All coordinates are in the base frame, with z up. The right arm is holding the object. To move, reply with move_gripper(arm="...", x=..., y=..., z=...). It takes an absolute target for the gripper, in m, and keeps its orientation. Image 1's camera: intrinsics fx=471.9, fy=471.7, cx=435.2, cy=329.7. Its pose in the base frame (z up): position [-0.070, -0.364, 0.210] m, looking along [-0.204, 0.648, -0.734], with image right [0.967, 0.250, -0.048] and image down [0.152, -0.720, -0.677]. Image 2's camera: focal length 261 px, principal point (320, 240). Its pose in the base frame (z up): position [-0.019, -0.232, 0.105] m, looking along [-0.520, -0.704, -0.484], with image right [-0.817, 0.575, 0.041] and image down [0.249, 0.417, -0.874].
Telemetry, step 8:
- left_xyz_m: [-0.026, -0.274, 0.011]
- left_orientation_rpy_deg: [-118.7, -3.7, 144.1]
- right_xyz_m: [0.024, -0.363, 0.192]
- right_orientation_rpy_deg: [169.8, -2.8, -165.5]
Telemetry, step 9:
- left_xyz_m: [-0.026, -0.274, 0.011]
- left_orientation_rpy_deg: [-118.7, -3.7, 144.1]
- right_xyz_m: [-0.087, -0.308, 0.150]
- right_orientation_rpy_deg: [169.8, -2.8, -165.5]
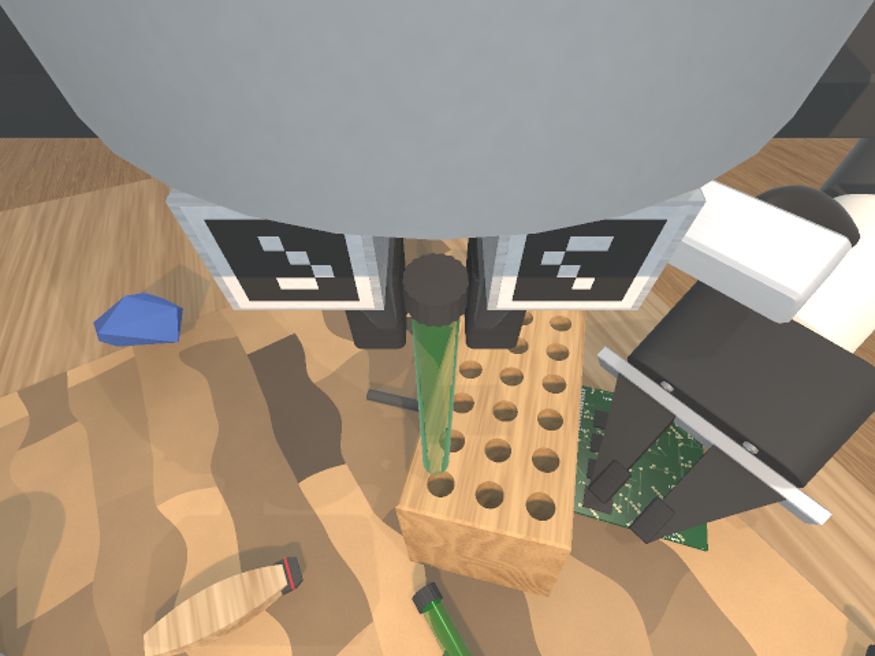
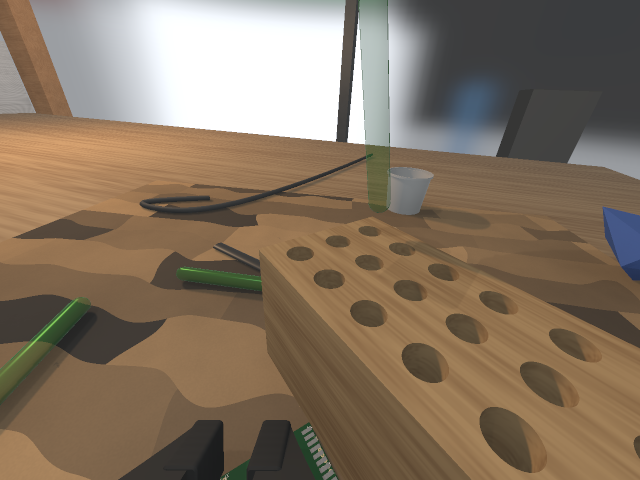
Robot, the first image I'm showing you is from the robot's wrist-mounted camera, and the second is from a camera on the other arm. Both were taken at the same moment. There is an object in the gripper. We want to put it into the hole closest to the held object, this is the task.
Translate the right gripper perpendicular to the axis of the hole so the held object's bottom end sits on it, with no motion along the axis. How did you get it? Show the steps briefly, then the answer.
Now at [-0.087, -0.308, 0.150]
Move by [0.002, -0.002, 0.000]
x: -0.087 + 0.002 = -0.085
y: -0.308 - 0.002 = -0.310
z: 0.150 + 0.000 = 0.150
=> move_gripper(arm="right", x=-0.085, y=-0.310, z=0.150)

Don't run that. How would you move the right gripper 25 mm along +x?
move_gripper(arm="right", x=-0.062, y=-0.308, z=0.150)

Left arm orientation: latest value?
[-118.7, -3.7, 144.1]
